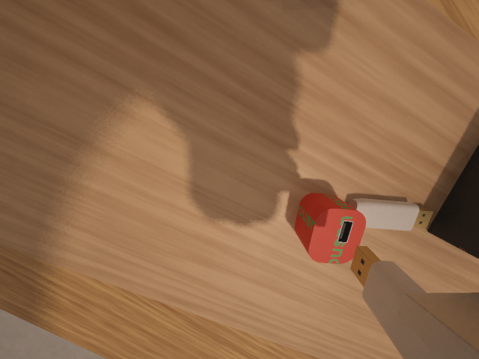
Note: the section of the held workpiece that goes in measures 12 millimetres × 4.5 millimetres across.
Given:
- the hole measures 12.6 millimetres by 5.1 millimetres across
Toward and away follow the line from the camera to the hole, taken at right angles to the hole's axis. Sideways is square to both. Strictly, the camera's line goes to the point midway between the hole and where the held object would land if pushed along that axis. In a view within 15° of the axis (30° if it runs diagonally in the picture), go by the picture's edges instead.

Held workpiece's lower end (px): [358, 257]
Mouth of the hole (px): [345, 231]
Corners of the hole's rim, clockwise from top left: [343, 221], [352, 221], [346, 242], [337, 241]
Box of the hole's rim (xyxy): [337, 221, 352, 242]
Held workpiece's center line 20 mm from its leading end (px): [395, 301]
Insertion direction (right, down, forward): [-0.04, -0.27, 0.96]
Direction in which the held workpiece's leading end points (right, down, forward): [0.03, -0.30, 0.95]
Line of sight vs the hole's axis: 44 degrees
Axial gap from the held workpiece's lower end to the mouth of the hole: 20.9 mm
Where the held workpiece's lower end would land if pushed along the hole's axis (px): [332, 230]
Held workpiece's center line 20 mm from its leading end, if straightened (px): [399, 300]
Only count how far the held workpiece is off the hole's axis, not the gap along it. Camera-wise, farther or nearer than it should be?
Nearer
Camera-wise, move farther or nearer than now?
Farther
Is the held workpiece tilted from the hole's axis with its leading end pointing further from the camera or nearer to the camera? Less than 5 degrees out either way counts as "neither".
neither
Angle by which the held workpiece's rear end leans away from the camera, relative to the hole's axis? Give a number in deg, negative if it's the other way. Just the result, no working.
-2
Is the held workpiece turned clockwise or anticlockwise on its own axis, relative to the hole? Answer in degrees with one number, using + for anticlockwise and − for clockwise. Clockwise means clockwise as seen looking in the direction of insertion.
4
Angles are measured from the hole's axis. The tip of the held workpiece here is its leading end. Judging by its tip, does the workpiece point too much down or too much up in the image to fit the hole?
up
